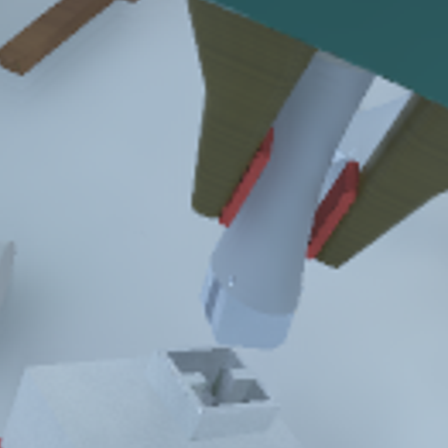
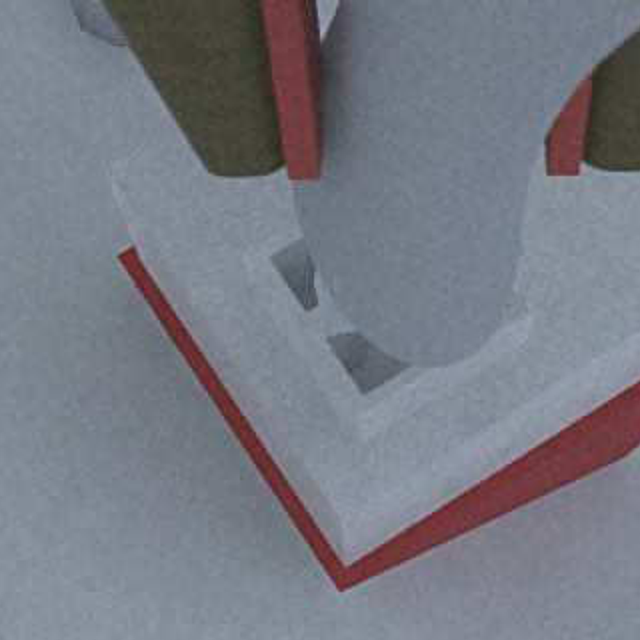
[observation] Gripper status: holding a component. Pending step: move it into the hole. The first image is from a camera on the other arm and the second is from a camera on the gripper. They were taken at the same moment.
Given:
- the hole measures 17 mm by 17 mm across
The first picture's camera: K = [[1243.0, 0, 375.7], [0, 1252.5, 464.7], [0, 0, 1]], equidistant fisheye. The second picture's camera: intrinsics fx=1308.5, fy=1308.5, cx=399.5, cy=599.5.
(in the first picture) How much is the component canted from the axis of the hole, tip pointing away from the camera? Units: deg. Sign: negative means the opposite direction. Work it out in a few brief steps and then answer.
If it were straight, the component would be seen about 58° from end-on
It's seen about 62° from end-on
Its rear end leans 62 - 58 = 4° away from the camera, so its tip points towards the camera
Answer: -4
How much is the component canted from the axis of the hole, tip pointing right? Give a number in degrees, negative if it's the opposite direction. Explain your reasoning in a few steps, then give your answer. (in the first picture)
Tip at [237, 331]
50 mm back along its center line: [310, 107]
If it were straight, that would be at [337, 124]
The difference has a component of 31.5 px left
At about 5.34 px/mm, that's 31.5 / 5.34 = 5.9 mm
Its rear end leans asin(5.9 / 50) = 7° that way, so its tip points right
Answer: 7
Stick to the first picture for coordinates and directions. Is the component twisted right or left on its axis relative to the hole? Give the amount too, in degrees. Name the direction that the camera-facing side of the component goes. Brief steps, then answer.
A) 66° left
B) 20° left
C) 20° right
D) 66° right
Across its tip, its midline runs from [210, 328] to [264, 334]
Matched to the hole, that would run from [214, 334] to [260, 329]
So it's rolled about 20° left
Answer: B
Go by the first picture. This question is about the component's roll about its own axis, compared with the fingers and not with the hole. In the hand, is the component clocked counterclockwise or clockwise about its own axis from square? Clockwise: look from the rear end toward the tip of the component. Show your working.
Across its tip, its midline runs from [210, 328] to [264, 334]
Square in the fingers, that would run from [209, 325] to [265, 338]
So it's rolled about 13° counterclockwise
Answer: counterclockwise
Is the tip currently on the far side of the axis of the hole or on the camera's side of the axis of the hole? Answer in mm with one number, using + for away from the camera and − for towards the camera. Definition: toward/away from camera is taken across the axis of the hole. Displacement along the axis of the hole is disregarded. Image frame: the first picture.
2.1
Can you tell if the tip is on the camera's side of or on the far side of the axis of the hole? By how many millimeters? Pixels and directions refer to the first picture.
far side, 2.1 mm
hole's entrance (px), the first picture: [218, 376]
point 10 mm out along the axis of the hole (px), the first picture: [235, 339]
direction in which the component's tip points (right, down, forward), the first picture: [-0.32, 0.79, 0.52]
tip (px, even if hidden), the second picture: [387, 251]
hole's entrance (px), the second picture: [389, 281]
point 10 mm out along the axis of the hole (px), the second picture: [390, 232]
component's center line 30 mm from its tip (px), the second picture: [436, 82]
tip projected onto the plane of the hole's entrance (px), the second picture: [386, 301]
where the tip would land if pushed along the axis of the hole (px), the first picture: [219, 370]
